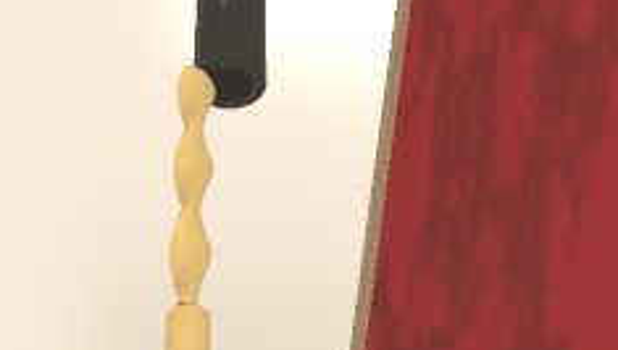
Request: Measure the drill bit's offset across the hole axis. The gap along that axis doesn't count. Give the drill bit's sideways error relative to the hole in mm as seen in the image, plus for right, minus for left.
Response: -4 mm

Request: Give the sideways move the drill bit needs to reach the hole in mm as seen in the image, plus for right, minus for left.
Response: +4 mm

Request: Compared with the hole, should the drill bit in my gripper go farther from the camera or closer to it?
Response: It should go farther from the camera.
